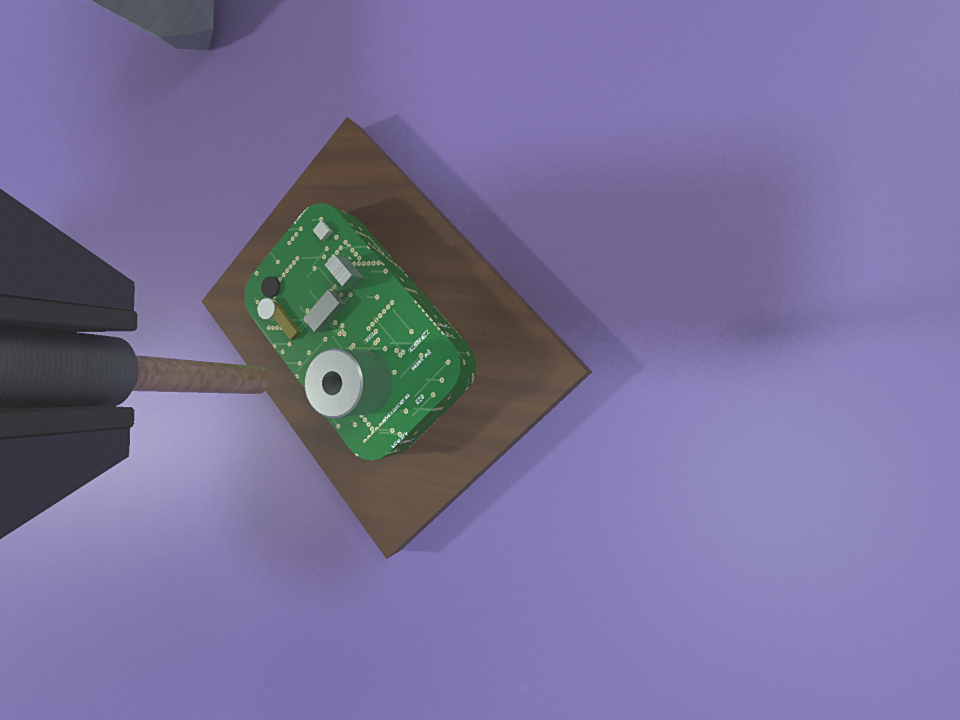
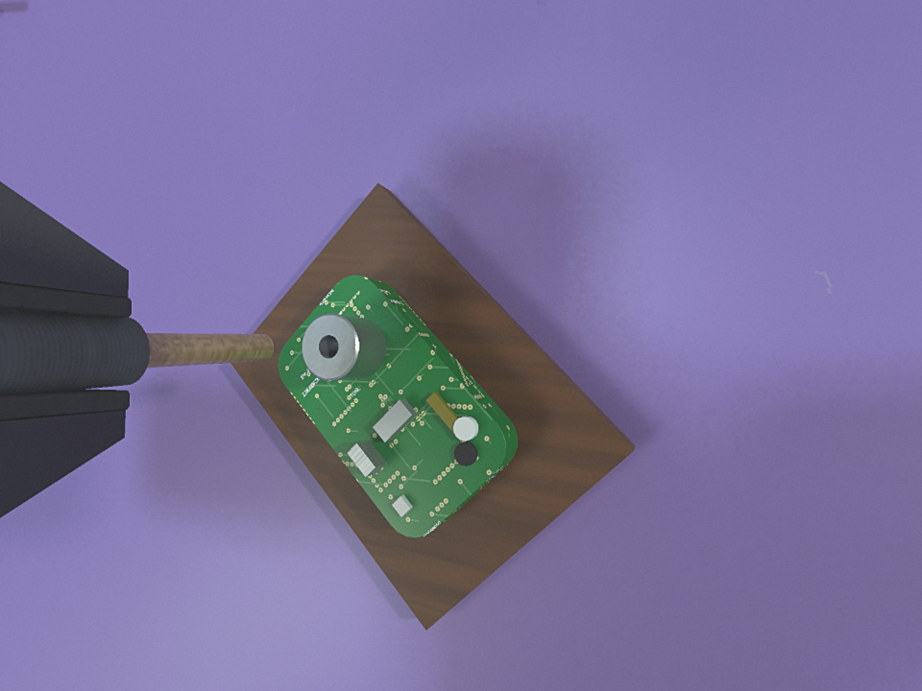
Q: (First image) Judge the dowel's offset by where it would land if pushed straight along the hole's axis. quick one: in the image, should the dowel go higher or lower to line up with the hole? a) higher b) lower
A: b
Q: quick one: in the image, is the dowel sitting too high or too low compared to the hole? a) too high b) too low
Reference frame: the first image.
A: a
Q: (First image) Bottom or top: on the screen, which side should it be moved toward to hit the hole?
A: bottom
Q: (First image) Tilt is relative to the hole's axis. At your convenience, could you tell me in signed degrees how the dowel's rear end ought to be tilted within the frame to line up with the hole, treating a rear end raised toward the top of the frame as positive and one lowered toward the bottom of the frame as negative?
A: -3°
